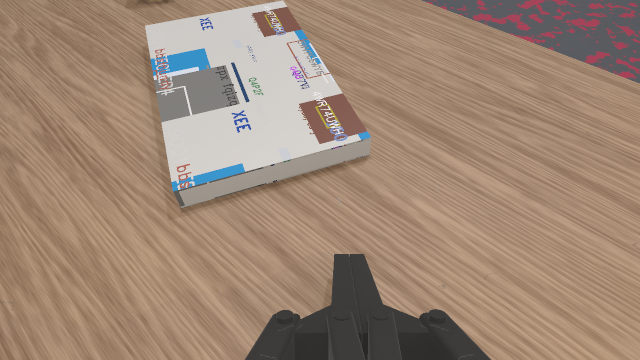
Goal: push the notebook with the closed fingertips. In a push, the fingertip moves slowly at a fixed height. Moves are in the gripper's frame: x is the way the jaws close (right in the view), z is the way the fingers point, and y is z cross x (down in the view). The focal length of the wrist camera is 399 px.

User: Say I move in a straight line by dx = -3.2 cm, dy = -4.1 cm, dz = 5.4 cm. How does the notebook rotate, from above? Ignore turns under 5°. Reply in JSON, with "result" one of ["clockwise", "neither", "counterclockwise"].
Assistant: {"result": "neither"}

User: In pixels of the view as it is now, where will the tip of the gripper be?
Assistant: (276, 140)

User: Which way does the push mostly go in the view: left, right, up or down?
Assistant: up

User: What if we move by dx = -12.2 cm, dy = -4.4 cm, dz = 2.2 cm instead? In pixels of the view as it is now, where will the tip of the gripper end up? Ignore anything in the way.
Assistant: (50, 145)

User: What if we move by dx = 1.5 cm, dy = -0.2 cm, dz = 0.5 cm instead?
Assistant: (386, 254)
